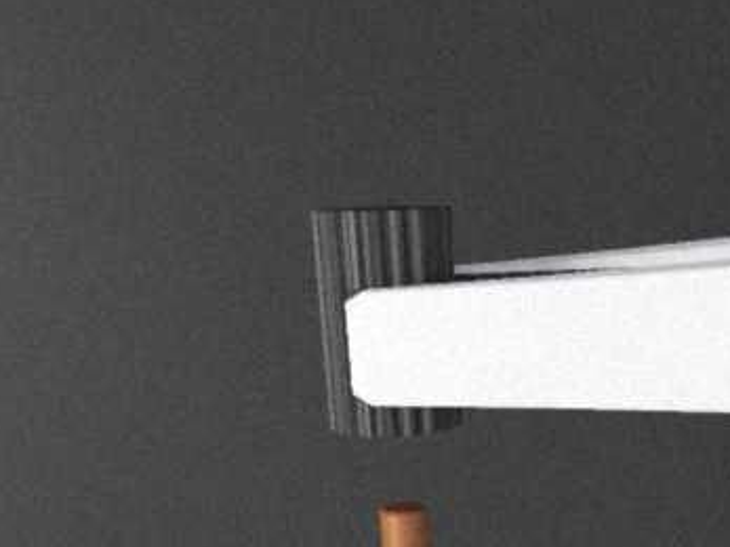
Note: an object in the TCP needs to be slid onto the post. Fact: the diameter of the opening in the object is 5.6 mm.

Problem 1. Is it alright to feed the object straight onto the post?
Yes. It's lined up and straight, so push it straight on.

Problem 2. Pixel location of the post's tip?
(403, 507)

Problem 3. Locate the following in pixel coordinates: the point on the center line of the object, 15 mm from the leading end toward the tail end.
(386, 282)

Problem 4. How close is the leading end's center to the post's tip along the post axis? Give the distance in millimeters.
9.4 mm

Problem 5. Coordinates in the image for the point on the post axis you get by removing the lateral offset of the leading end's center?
(397, 424)

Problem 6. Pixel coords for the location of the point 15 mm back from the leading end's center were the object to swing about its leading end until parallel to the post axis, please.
(386, 282)

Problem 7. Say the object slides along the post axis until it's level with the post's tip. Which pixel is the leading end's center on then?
(402, 507)
